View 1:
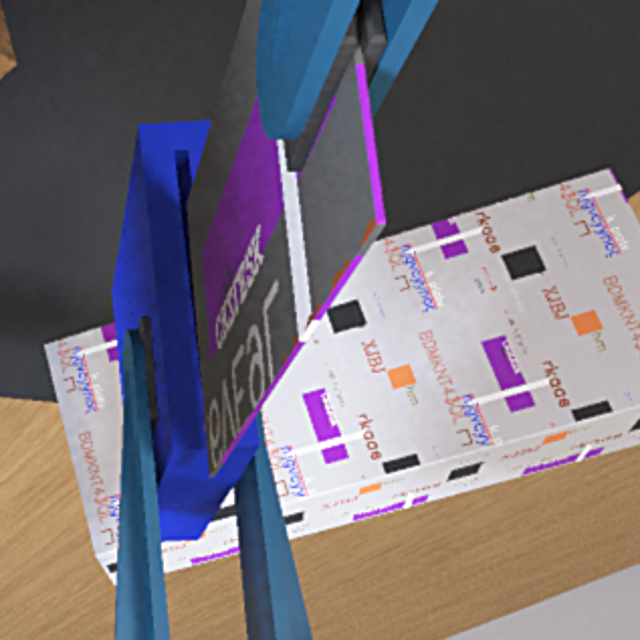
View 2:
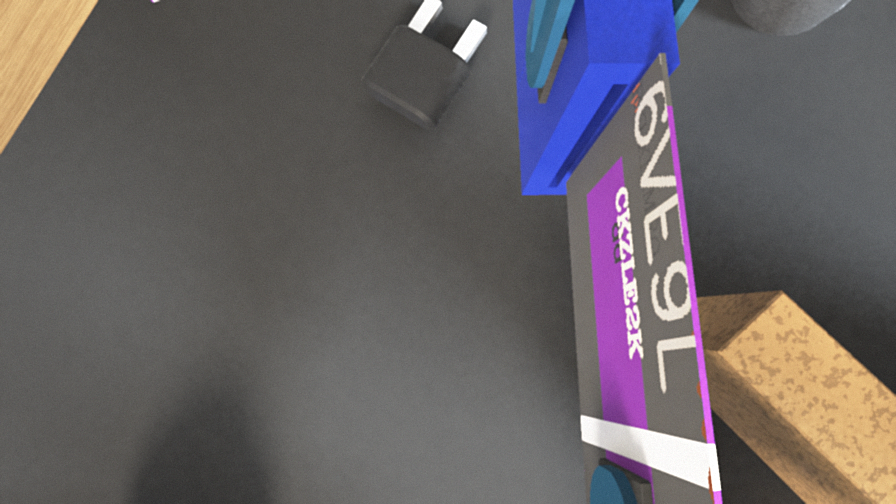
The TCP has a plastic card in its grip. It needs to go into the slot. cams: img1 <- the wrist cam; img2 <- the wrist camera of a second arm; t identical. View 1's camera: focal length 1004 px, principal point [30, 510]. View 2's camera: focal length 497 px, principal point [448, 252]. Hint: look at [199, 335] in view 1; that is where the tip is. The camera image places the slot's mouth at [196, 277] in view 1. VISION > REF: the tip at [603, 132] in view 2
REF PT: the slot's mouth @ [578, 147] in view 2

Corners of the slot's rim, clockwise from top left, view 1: [173, 150], [188, 149], [220, 414], [204, 415]
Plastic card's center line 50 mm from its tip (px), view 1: [264, 182]
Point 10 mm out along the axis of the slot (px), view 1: [204, 249]
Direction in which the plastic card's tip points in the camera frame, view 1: [-0.01, 0.25, 0.97]
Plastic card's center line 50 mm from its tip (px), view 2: [624, 375]
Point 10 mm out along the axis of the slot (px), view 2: [581, 187]
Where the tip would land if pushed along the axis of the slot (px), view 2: [602, 120]
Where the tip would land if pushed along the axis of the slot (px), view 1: [197, 342]
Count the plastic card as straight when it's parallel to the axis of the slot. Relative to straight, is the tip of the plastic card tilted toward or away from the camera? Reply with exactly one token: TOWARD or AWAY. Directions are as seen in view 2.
AWAY
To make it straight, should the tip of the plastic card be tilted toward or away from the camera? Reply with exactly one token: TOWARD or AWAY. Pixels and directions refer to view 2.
TOWARD
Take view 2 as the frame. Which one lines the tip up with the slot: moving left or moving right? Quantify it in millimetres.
Left, 5.5 mm
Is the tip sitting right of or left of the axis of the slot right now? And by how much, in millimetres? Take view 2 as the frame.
Right, 5.5 mm
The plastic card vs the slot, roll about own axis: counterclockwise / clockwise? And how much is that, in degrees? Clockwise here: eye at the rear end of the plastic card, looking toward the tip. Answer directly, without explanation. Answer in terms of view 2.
Clockwise, 1°
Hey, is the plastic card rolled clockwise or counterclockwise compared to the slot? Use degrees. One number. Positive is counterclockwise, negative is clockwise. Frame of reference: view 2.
-1
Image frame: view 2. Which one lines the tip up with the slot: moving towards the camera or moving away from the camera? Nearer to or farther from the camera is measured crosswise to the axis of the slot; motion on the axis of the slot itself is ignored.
Away
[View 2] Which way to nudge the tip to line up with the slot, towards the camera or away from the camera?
Away
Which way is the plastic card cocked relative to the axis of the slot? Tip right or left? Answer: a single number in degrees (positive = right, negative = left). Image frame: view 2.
0
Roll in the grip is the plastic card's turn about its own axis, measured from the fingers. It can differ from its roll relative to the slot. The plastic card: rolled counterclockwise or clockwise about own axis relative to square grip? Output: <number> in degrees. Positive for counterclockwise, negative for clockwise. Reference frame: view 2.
0
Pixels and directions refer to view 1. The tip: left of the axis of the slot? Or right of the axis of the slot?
Right
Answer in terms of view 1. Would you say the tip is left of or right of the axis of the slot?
Right
